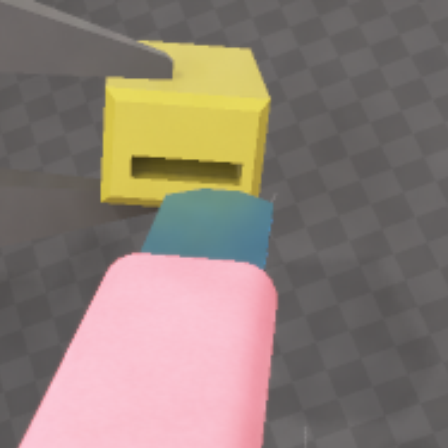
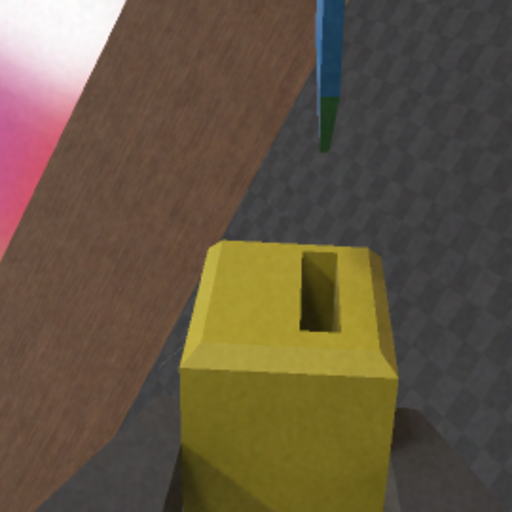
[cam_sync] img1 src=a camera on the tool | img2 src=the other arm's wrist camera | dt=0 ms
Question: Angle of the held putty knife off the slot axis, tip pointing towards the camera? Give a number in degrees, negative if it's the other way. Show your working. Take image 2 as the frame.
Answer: Tip at (323, 139)
10 mm back along its center line: (327, 40)
If it were straight, that would be at (329, 36)
The difference has a component of 2.7 px closer to the camera
At about 2.03 px/mm, that's 2.7 / 2.03 = 1.3 mm
Its rear end leans asin(1.3 / 10) = 7° that way, so its tip points farther from the camera
So: -7
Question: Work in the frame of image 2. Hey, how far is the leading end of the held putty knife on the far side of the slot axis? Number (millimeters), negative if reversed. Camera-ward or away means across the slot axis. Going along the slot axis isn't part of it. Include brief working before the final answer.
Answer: Image 2: tip at (323, 139), slot at (320, 288)
Image 1: tip at (222, 192), slot at (186, 170)
Let g be the gap along the axis, d the offset away from image 2's camera, and s the offset to the right in image 2
s ≈ -0.6 mm
In image 2 it looks 15.3 mm out along the axis: 0.91 g + 0.41 d = 15.3
In image 1 it looks 5.8 mm across the axis (right is positive): 0.97 d - 0.23 s = 5.8
Solving: g = 14.2 mm, d = 5.8 mm
So: 5.8
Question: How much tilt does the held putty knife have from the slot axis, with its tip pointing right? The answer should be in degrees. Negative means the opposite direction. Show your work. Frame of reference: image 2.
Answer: Tip at (323, 139)
10 mm back along its center line: (327, 40)
If it were straight, that would be at (329, 36)
The difference has a component of 1.6 px left
At about 10.24 px/mm, that's 1.6 / 10.24 = 0.2 mm
Its rear end leans asin(0.2 / 10) = 1° that way, so its tip points right
So: 1
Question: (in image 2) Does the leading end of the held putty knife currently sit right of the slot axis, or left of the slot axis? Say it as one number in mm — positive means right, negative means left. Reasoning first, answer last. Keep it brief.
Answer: Tip at (323, 139), slot at (320, 288)
Gap along the axis ≈ 14.1 mm
Pushed straight in, it lands at (315, 266)
Its miss has a component of 5.5 px left
Scale that way ≈ 9.12 px/mm
Offset = 5.5 / 9.12 = 0.6 mm
So: -0.6
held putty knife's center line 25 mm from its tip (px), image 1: (210, 232)
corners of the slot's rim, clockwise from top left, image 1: (131, 155), (242, 163), (240, 185), (130, 177)
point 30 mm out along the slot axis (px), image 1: (192, 220)
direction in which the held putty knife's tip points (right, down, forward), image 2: [-0.04, 0.75, 0.66]
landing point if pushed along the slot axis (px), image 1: (218, 170)
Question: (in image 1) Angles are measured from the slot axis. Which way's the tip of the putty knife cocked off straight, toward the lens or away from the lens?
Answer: Away
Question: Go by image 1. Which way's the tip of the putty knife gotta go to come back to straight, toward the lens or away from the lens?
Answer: Toward
